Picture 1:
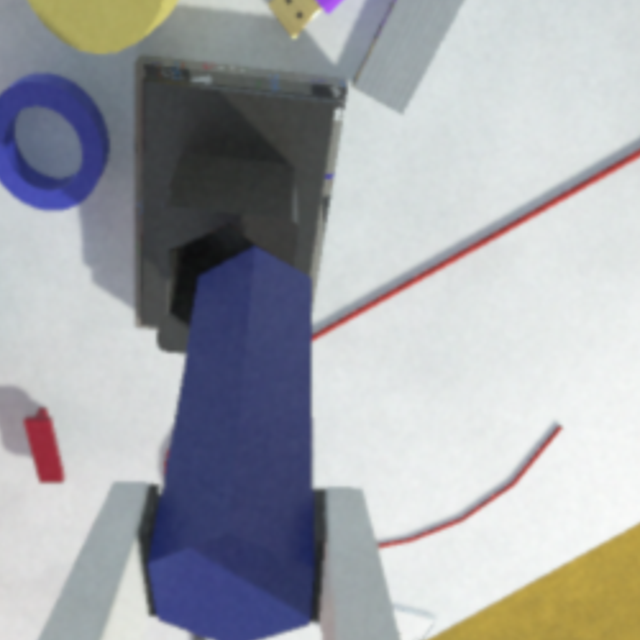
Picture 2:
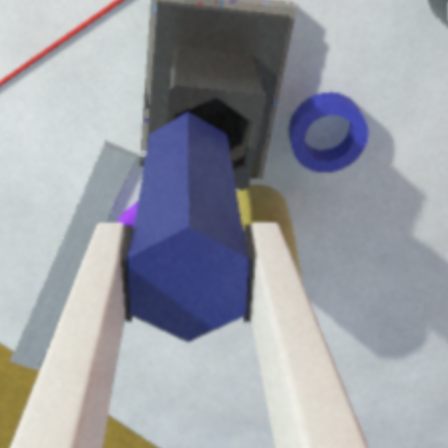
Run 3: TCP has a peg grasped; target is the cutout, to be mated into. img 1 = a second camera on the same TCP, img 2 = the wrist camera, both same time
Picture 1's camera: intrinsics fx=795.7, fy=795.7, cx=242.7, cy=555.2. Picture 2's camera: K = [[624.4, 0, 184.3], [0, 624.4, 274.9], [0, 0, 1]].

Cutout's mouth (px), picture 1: (223, 289)
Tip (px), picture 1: (255, 306)
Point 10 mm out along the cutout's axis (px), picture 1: (221, 304)
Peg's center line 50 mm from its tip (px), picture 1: (246, 417)
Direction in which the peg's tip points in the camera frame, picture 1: [0.05, -0.75, 0.66]
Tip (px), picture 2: (187, 155)
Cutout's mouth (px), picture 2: (211, 140)
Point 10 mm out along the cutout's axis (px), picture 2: (211, 151)
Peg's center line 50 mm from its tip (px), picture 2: (187, 204)
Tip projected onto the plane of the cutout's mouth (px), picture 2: (188, 142)
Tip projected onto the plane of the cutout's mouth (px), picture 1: (256, 287)
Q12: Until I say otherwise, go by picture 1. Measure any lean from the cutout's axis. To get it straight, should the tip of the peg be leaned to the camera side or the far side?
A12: Lean it 7° to the far side.
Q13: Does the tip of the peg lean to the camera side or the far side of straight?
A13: It leans to the camera side, by 7°.
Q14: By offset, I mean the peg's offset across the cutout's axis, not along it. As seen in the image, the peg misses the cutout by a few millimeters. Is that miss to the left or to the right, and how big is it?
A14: To the right, 10 mm
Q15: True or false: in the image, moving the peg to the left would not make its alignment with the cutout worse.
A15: True
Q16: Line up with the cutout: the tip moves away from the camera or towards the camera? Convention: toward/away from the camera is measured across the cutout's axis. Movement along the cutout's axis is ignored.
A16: Away
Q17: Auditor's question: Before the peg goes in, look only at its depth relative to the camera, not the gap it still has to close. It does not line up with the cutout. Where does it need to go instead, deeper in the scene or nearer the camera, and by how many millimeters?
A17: Deeper in the scene, 2 mm
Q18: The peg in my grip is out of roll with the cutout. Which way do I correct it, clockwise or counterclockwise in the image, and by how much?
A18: Clockwise, by 6°.
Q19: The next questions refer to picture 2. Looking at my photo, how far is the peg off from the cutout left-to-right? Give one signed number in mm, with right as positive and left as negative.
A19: -10 mm
